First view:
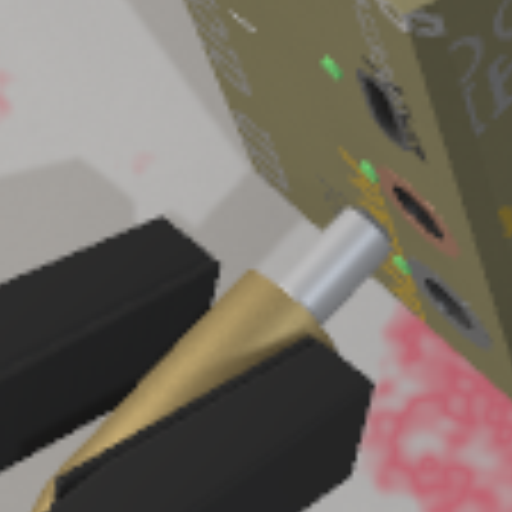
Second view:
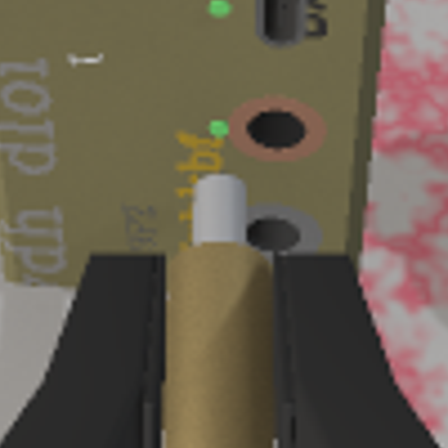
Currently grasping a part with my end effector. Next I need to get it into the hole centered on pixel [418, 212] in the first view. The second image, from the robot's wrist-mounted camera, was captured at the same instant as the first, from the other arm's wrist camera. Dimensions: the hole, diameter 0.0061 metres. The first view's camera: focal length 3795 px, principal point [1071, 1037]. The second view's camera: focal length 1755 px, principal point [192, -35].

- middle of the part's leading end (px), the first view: [374, 223]
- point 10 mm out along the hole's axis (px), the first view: [335, 288]
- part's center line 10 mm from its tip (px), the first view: [299, 304]
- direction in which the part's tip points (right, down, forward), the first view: [0.63, -0.75, 0.19]
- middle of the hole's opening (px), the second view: [276, 129]
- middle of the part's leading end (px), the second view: [220, 183]
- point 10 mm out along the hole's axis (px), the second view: [272, 207]
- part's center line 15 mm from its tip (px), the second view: [219, 305]
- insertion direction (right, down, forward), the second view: [0.08, -0.70, 0.71]
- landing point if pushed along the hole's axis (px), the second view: [221, 172]
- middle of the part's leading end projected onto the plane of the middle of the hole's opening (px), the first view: [387, 212]
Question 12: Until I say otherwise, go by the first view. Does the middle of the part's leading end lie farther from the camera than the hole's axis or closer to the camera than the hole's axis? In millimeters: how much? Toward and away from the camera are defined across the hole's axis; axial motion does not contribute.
9.1 mm farther
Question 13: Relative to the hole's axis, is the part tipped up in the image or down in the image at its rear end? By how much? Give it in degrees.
4° down
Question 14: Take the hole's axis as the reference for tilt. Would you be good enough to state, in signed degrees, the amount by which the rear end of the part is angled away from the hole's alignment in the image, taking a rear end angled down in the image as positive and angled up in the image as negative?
+4°
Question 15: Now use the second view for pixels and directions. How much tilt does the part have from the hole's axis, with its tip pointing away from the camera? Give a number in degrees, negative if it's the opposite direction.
-1
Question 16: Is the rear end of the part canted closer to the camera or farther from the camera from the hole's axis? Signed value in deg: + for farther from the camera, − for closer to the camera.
1
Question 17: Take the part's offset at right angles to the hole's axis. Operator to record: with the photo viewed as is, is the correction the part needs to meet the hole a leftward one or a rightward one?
Rightward
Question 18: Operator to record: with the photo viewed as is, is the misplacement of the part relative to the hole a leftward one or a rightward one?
Leftward
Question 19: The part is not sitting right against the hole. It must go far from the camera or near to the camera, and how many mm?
Near to the camera, by 7.6 mm.
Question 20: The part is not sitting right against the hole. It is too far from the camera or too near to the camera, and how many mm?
Too far from the camera, by 7.6 mm.
